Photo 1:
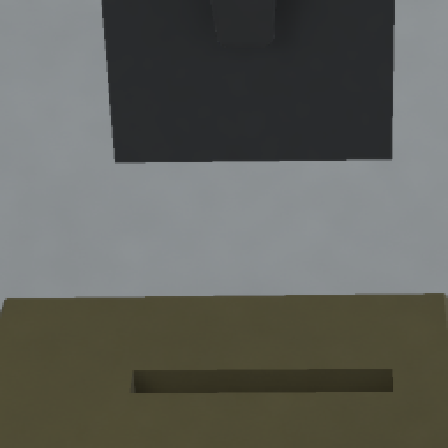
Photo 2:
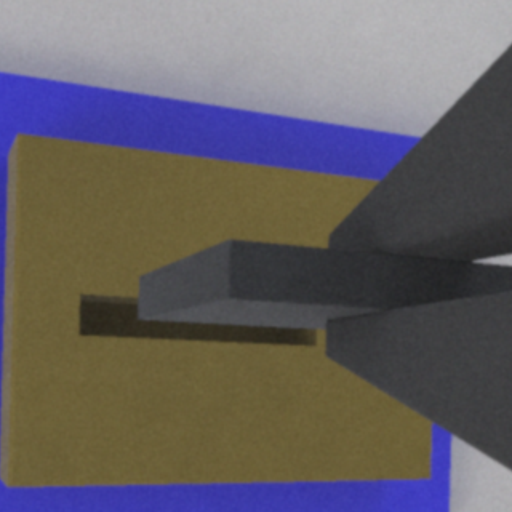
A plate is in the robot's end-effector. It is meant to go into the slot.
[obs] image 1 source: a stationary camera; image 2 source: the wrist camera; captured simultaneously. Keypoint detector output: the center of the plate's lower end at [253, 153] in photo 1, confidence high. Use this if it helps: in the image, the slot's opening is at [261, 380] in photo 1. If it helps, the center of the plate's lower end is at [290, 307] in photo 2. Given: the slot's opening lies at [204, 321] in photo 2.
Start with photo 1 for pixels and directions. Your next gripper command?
It's lined up and straight, so slide it straight in.
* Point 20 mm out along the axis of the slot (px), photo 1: [258, 291]
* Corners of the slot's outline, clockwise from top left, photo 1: [133, 370], [392, 368], [393, 391], [129, 393]
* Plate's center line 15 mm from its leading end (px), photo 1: [250, 74]
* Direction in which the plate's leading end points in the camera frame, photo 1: [0.04, 0.82, 0.57]
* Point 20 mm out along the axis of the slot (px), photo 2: [235, 316]
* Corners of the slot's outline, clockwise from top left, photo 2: [79, 293], [317, 309], [316, 346], [78, 335]
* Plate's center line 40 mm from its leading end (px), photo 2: [411, 287]
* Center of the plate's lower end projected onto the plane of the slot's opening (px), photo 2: [204, 321]
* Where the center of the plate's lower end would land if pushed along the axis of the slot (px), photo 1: [261, 380]
